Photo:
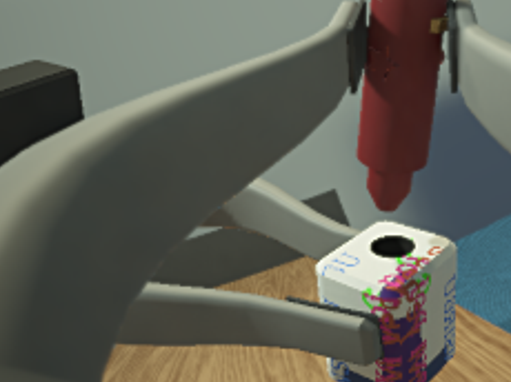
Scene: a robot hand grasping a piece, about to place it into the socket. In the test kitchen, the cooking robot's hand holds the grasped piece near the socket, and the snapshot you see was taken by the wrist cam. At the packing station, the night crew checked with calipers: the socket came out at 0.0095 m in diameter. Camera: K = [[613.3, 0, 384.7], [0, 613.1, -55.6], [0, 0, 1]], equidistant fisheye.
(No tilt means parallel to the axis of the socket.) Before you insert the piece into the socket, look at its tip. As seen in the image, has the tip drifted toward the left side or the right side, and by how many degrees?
The left side, 8 degrees

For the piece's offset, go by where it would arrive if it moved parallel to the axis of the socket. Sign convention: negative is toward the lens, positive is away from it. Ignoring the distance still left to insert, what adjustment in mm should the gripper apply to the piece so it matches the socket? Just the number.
-2

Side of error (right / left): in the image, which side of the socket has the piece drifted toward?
Left

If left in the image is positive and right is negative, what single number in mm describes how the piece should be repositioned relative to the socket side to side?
-1 mm

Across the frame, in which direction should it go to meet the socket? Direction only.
right

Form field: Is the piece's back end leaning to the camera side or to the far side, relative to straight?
The back end leans 3° to the camera side.
